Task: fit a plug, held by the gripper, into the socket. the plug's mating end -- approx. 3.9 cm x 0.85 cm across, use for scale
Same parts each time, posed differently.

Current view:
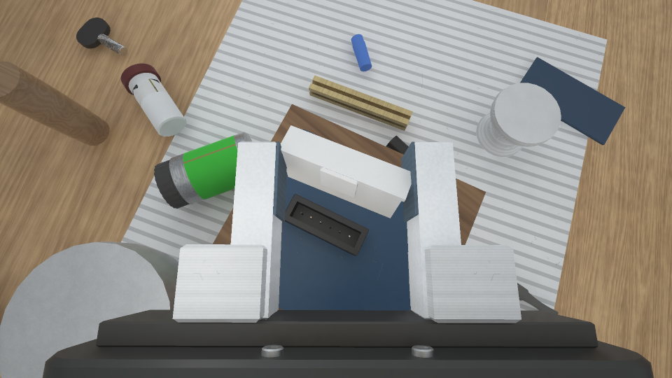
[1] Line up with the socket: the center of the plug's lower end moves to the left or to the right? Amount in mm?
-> 8 mm left
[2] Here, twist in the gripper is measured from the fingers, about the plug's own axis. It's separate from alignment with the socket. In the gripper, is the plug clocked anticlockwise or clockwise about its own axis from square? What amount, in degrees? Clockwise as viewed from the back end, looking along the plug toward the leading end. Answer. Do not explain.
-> 23° clockwise
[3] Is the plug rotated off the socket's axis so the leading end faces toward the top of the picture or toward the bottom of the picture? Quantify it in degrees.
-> 8° down
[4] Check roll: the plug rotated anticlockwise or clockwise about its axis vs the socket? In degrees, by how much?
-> 3° anticlockwise
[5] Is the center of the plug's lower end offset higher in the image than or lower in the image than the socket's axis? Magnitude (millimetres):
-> 5 mm higher

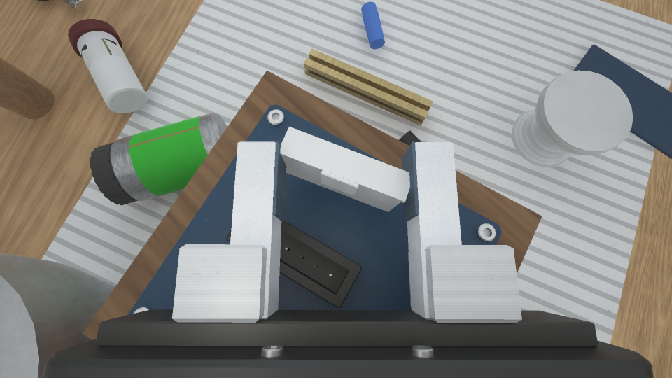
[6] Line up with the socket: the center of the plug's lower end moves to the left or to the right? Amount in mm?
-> 17 mm left
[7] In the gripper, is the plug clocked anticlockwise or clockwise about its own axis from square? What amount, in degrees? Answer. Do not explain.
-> 21° clockwise
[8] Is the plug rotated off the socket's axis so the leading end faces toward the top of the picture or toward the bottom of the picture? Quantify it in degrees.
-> 1° down
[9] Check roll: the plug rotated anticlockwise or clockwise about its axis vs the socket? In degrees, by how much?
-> 9° anticlockwise
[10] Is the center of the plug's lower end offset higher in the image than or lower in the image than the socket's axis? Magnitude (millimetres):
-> 25 mm higher

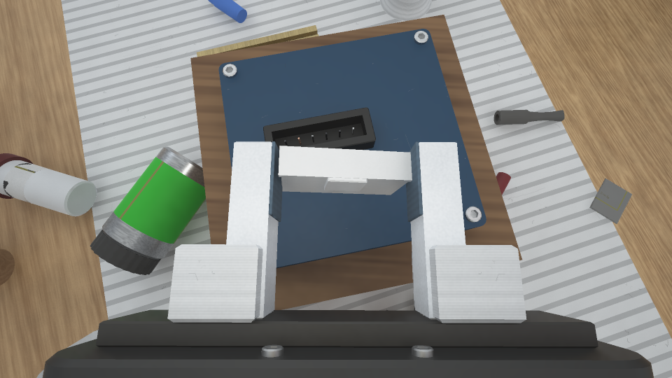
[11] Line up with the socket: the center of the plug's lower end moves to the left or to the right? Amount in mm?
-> 6 mm left
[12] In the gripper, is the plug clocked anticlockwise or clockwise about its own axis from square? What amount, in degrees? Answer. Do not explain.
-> 0°
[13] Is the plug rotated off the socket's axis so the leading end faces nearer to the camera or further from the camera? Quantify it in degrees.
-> 0°
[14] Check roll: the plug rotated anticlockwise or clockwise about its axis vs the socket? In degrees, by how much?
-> 11° clockwise
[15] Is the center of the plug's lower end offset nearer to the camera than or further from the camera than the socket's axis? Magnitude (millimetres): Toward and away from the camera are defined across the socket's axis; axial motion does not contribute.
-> 26 mm nearer

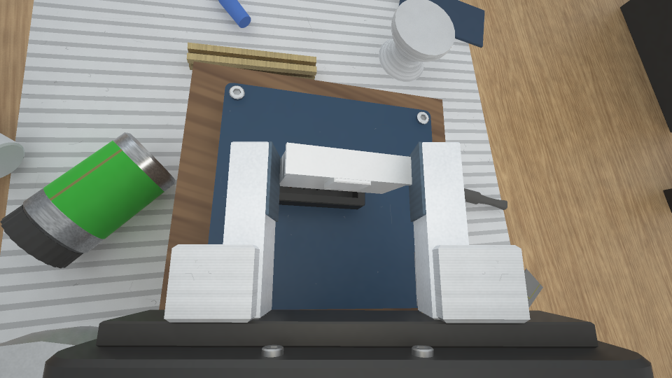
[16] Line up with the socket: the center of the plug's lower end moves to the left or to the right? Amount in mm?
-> 3 mm left
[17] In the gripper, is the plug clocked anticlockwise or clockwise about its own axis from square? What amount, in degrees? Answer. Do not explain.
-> 1° clockwise
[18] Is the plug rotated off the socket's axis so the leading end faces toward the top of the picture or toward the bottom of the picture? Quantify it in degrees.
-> 4° up
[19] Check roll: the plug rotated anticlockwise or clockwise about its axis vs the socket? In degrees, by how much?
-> 1° anticlockwise
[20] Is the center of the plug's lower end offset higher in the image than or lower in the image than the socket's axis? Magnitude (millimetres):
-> 4 mm lower

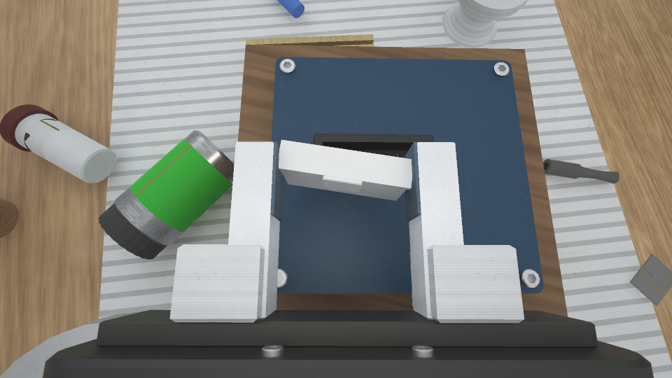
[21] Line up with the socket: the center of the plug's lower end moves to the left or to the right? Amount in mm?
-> 8 mm right
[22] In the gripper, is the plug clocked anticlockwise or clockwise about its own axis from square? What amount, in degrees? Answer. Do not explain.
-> 9° clockwise
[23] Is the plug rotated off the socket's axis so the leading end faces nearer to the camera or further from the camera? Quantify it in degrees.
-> 1° further
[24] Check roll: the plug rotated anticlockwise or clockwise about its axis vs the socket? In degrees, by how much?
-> 9° clockwise
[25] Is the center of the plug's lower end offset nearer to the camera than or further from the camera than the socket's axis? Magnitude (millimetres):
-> 15 mm nearer

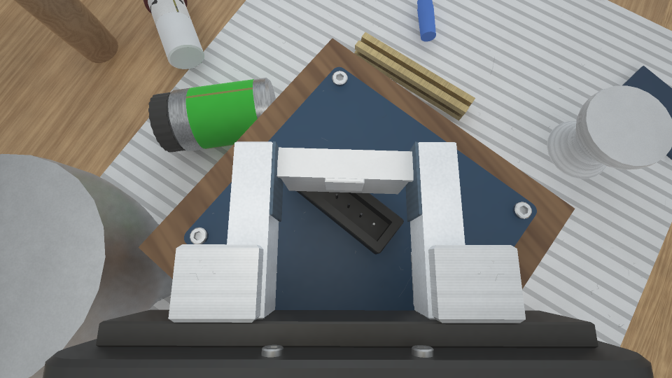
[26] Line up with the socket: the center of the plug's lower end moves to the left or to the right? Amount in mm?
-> 0 mm
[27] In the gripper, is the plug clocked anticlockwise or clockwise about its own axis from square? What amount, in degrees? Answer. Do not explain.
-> 2° clockwise
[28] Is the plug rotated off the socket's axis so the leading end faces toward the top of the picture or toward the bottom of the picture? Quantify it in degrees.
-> 0°
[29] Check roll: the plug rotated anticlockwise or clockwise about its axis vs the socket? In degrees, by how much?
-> 37° anticlockwise
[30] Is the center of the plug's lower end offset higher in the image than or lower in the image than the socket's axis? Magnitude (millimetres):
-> 5 mm higher

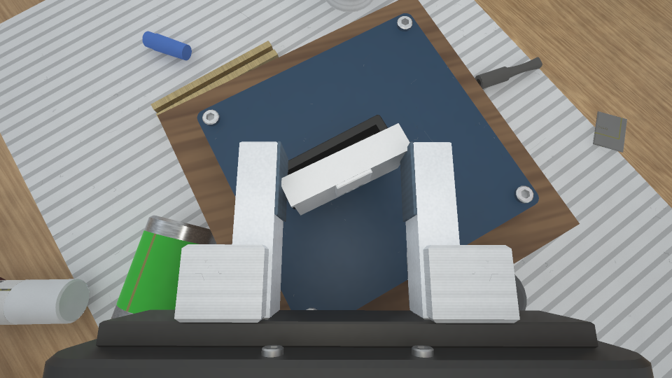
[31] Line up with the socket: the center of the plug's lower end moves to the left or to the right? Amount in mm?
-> 3 mm left
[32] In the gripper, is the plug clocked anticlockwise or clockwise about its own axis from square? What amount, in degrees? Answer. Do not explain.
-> 26° anticlockwise
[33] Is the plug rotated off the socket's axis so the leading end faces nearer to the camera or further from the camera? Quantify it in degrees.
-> 0°
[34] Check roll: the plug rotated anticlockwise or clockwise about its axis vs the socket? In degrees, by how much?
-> 2° clockwise
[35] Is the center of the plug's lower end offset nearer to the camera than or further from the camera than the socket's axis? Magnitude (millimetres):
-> 9 mm nearer

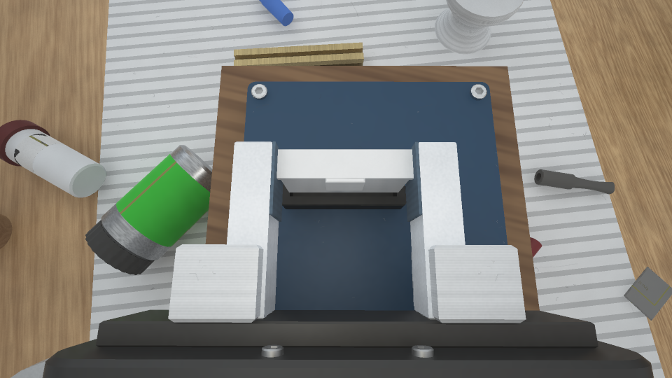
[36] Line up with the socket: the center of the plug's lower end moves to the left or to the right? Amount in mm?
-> 0 mm
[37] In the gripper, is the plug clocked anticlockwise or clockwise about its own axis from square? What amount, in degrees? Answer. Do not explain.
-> 0°
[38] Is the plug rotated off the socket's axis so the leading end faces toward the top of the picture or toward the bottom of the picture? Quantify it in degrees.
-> 0°
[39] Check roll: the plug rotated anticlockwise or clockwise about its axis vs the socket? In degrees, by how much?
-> 0°
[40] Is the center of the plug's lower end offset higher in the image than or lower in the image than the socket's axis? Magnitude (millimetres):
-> 0 mm
